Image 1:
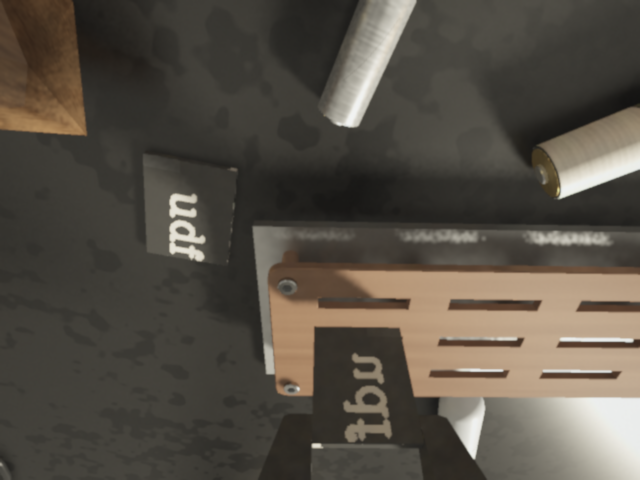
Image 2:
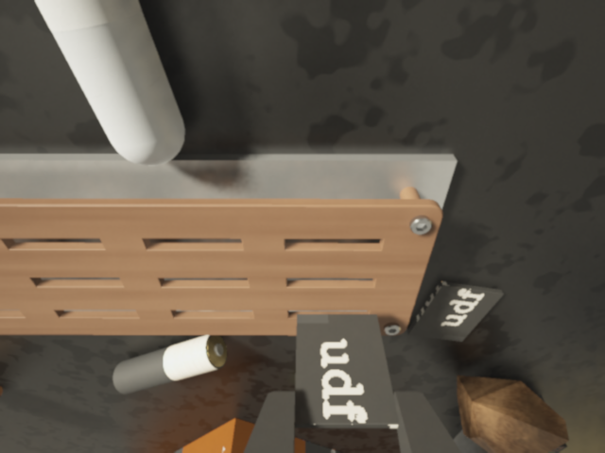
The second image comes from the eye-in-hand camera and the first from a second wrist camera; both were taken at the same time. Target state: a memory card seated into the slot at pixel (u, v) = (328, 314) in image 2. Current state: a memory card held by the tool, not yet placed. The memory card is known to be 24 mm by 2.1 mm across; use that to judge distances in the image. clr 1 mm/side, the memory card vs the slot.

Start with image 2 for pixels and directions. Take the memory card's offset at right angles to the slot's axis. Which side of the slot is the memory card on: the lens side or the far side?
the lens side
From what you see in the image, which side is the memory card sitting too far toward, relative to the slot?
The right
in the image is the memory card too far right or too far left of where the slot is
too far right
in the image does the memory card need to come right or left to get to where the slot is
left
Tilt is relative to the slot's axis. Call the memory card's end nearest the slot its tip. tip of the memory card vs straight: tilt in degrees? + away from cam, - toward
+3.2°
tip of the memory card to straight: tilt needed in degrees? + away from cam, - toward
-3.2°
